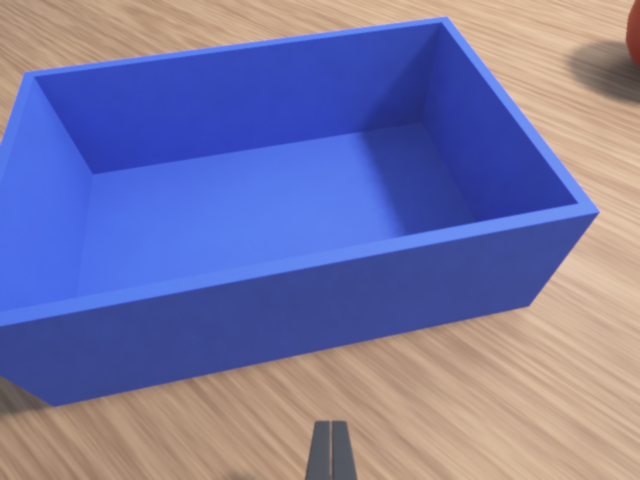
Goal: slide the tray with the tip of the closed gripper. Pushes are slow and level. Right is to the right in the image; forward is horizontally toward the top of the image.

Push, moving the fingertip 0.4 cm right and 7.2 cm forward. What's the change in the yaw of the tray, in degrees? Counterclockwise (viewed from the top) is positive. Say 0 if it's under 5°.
13

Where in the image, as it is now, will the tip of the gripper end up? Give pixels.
[339, 206]

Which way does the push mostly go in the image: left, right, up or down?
up

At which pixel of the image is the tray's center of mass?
[276, 201]
